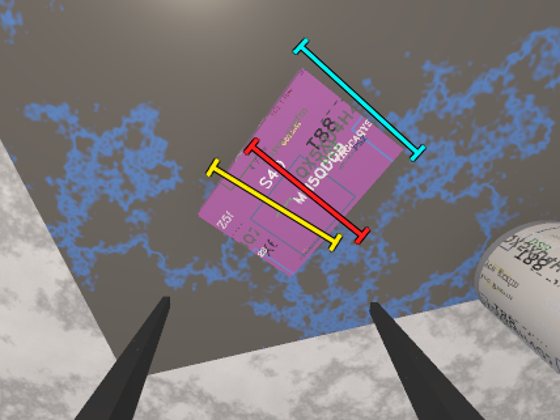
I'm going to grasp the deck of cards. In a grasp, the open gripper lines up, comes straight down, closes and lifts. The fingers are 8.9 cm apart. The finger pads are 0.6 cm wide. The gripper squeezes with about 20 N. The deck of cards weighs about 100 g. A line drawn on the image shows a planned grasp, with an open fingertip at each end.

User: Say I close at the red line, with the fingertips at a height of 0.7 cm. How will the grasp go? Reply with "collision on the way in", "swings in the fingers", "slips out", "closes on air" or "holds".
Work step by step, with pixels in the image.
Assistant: Open fingertips: (251, 146) and (362, 235)
Way in: a finger hits the deck of cards at (248, 152).
Answer: collision on the way in
